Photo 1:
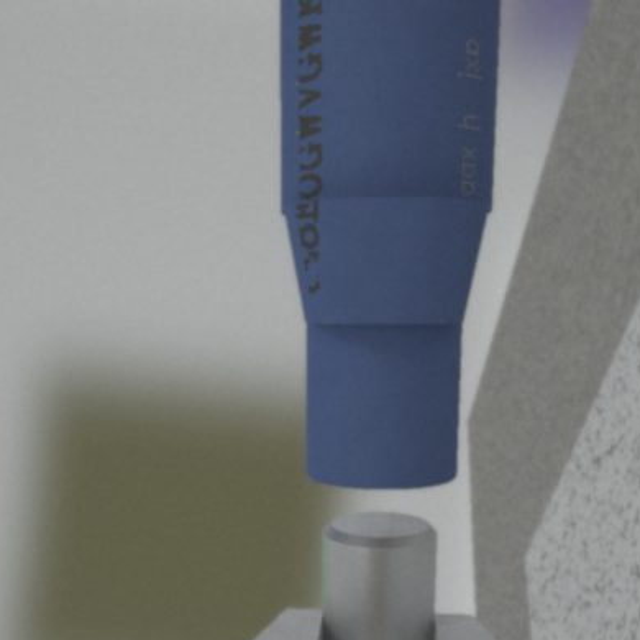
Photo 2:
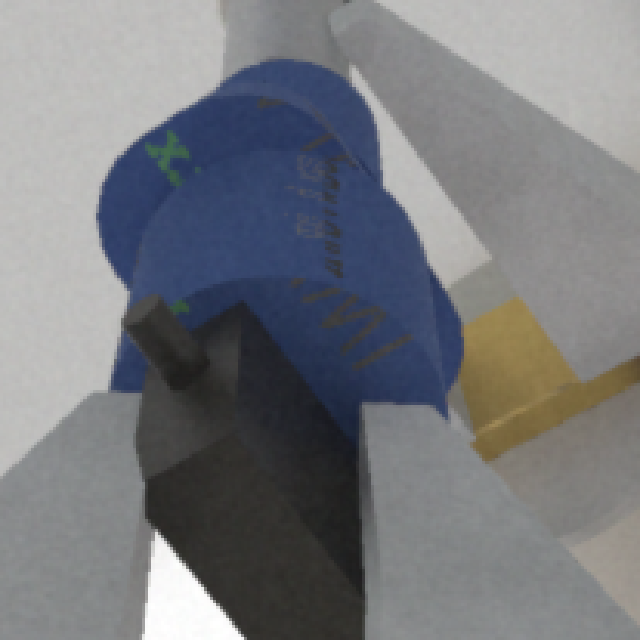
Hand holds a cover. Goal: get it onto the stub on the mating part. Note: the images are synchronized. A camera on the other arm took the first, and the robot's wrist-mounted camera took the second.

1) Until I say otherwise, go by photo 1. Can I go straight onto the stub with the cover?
Yes. It's lined up and straight, so push it straight on.
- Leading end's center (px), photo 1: [381, 474]
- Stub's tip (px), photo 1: [380, 523]
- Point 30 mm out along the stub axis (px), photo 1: [383, 314]
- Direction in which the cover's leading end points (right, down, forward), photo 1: [0.00, 0.98, 0.21]
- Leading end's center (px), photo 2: [285, 146]
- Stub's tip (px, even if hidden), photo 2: [285, 123]
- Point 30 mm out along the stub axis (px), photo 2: [284, 230]
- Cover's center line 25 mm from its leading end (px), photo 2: [282, 236]
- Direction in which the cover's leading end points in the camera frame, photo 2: [0.12, -0.38, 0.92]
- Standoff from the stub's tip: 7.3 mm
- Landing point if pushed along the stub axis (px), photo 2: [285, 122]
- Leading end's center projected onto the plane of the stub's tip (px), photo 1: [380, 523]
